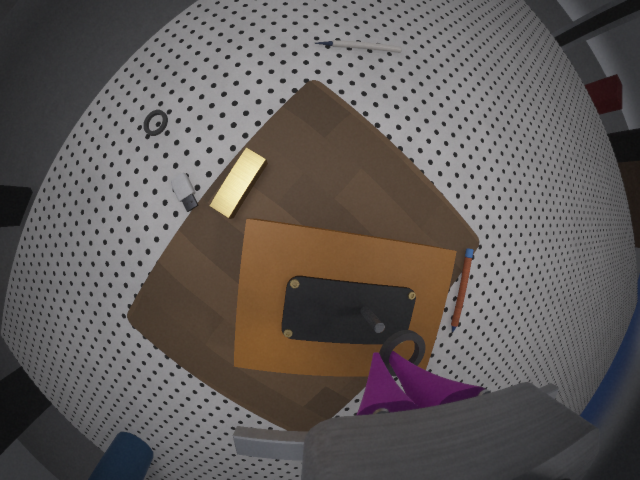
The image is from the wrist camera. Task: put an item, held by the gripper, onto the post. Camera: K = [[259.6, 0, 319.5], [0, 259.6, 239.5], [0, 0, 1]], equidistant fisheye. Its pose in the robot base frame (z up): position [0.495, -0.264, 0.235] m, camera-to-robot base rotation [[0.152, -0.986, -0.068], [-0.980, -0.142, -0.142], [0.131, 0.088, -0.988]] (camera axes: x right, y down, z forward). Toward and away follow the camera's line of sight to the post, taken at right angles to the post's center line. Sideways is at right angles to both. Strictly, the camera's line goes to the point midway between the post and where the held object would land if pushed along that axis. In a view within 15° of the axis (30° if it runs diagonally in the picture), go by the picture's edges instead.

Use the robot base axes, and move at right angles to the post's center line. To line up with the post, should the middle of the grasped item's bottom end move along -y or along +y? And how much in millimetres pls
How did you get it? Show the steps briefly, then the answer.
Move right ≈ -0.1 mm, along [0.75, -0.67, 0.00]
Move to the far side ≈ -1.7 mm, along [-0.67, -0.75, 0.00]
y: -0.1 × -0.67 + -1.7 × -0.75 = 1.3 mm
Answer: +y, 1.3 mm
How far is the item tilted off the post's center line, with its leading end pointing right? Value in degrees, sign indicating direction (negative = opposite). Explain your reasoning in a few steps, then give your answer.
Leading end at (400, 351)
10 mm back along its center line: (409, 360)
If it were straight, that would be at (407, 360)
The difference has a component of 1.3 px right
At about 1.93 px/mm, that's 1.3 / 1.93 = 0.7 mm
Its back end leans asin(0.7 / 10) = 4° that way, so its leading end points left
Answer: -4
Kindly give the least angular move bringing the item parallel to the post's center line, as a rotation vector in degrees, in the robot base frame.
[-5, -1, 0]
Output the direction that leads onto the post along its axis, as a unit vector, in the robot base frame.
[0.00, 0.00, -1.00]
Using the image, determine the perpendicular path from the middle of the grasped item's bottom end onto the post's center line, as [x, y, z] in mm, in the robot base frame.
[1.0, 1.3, 0.0]
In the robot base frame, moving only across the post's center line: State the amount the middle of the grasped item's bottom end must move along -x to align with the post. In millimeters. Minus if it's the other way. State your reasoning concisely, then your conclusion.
Move right ≈ -0.1 mm, along [0.75, -0.67, 0.00]
Move to the far side ≈ -1.7 mm, along [-0.67, -0.75, 0.00]
x: -0.1 × 0.75 + -1.7 × -0.67 = 1.1 mm
Answer: -1.1
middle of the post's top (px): (380, 328)
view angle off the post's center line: 32°
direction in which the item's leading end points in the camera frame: [-0.21, -0.08, 0.97]
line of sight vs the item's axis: 42°
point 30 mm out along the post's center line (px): (398, 349)
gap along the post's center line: 30.7 mm
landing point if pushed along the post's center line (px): (381, 329)
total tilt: 5°
